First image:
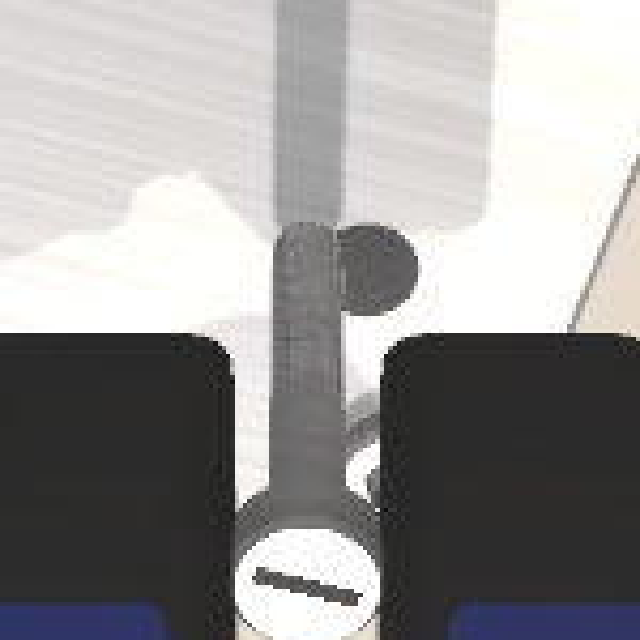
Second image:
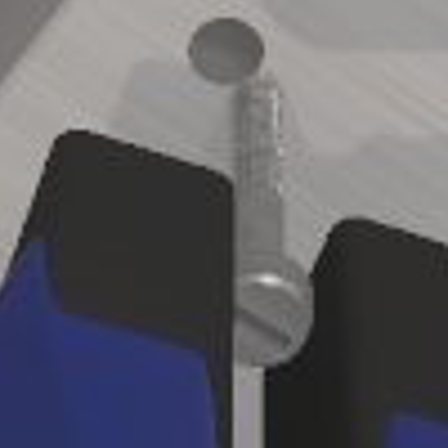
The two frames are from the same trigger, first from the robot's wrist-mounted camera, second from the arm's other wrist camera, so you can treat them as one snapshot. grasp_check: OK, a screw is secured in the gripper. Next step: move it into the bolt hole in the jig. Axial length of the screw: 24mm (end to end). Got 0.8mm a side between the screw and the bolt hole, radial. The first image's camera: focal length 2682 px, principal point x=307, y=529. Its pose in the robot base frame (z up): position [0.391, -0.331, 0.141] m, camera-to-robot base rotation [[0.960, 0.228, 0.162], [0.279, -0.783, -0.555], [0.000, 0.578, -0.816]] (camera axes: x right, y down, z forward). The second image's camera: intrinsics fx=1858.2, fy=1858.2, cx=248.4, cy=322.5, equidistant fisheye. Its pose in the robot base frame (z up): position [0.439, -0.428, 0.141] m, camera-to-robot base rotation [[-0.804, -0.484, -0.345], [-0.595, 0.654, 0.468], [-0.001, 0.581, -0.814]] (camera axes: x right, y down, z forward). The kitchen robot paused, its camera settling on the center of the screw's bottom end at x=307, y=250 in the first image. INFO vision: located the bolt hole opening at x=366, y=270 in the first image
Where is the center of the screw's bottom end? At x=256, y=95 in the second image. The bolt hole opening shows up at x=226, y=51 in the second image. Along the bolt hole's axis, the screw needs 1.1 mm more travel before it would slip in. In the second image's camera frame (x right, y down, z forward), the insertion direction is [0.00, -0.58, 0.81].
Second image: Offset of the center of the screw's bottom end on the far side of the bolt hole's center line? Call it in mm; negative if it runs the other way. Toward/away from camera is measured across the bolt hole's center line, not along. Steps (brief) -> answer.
The second image: tip at x=256, y=95, bolt hole at x=226, y=51
The first image: tip at x=307, y=250, bolt hole at x=366, y=270
Let g be the gap along the axis, d the offset away from the second image's camera, and s the offset to the right in the second image
s ≈ 1.8 mm
In the second image it looks 2.6 mm out along the axis: 0.46 g + 0.89 d - 0.02 s = 2.6
In the first image it looks -0.9 mm out along the axis: 0.5 g - 0.83 d + 0.26 s = -0.9
Solving: g = 1.2 mm, d = 2.4 mm
Final answer: 2.4
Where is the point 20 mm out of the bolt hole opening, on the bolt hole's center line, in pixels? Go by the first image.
x=375, y=541
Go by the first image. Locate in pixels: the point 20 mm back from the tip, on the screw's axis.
x=307, y=523
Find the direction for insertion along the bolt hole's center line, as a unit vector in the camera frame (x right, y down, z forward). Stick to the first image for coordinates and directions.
[0.00, -0.58, 0.82]
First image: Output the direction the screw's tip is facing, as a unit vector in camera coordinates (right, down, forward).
[0.00, -0.58, 0.82]
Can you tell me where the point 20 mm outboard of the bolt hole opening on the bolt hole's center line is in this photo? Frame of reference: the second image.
x=221, y=229
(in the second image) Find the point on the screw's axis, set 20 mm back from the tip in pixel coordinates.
x=257, y=280
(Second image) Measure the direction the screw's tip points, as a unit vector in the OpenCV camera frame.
[0.00, -0.58, 0.81]
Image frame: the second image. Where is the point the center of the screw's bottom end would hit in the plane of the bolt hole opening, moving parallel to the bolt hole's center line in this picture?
x=256, y=86
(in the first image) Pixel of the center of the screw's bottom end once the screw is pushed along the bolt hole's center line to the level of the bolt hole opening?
x=307, y=237
